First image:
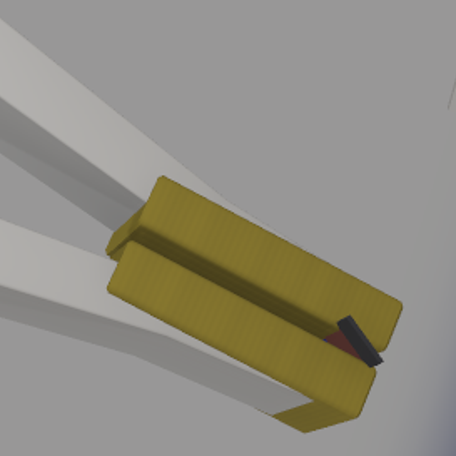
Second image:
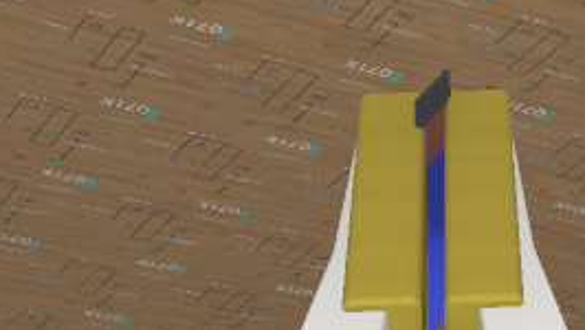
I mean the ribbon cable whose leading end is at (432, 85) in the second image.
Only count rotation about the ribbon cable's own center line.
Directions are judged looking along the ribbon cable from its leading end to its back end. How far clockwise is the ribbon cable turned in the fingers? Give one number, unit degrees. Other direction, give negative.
28

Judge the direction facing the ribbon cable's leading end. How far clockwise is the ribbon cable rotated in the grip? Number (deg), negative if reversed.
28
